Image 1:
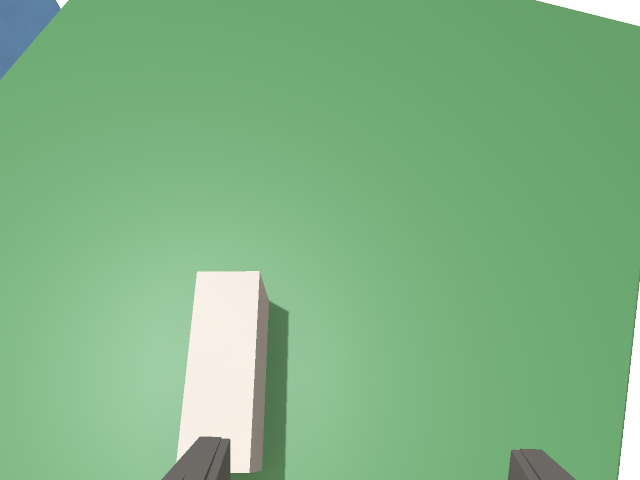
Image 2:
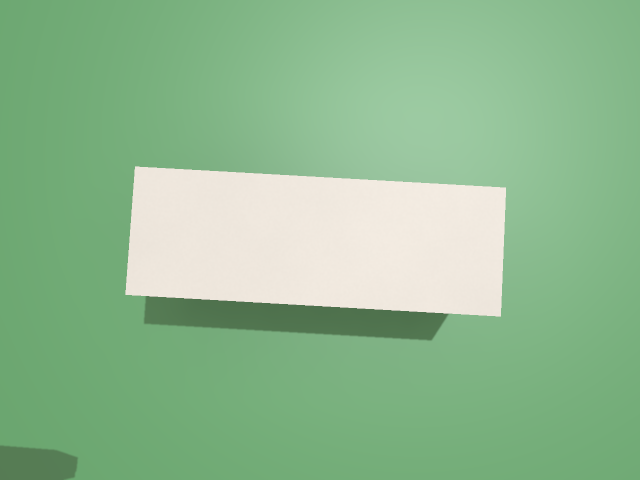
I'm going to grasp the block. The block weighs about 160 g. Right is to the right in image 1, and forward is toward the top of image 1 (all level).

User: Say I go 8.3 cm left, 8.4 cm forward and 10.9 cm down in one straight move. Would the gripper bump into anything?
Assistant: No.
